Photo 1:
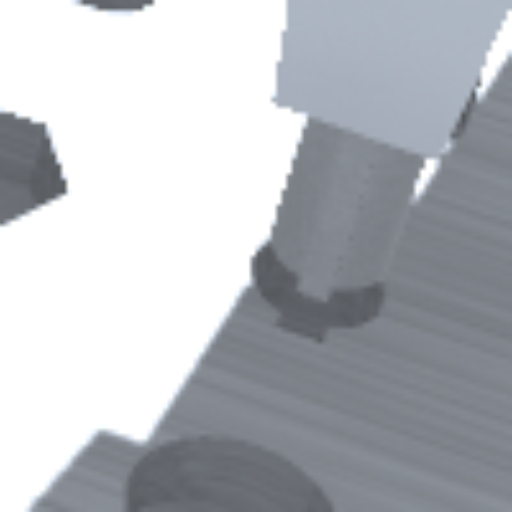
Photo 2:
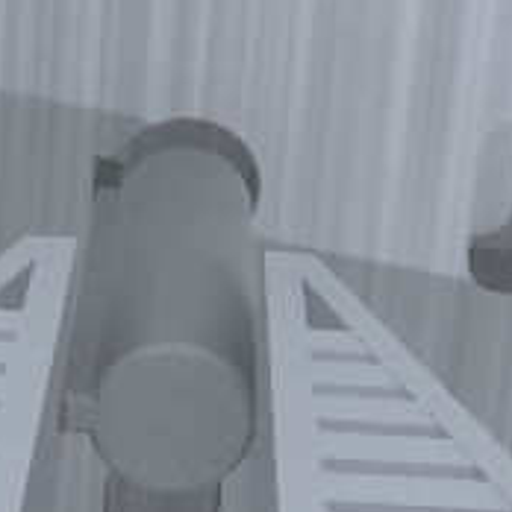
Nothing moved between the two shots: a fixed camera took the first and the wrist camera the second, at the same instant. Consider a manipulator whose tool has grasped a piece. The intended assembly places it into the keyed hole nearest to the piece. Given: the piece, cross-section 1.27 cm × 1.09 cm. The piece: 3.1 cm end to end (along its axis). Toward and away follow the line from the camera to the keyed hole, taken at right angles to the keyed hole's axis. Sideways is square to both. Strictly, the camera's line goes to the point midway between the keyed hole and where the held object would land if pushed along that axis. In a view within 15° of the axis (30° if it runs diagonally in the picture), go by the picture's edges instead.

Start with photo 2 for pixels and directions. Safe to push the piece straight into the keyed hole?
Yes. It's lined up and straight, so guide it straight in.
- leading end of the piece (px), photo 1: (328, 251)
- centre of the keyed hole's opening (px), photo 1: (318, 279)
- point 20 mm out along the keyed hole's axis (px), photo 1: (372, 114)
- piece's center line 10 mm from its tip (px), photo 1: (355, 169)
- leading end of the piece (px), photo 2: (185, 205)
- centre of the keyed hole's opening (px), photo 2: (186, 186)
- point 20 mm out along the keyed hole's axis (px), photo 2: (178, 306)
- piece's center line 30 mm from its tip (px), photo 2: (172, 413)
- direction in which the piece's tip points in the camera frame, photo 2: [-0.02, -0.26, 0.96]
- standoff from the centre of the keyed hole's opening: 3.6 mm
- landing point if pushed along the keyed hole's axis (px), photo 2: (186, 186)
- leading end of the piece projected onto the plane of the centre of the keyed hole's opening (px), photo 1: (319, 279)

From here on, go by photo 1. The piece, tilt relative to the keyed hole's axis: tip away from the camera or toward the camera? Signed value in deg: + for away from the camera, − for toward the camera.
0

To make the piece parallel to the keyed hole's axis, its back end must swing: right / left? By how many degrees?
0 degrees
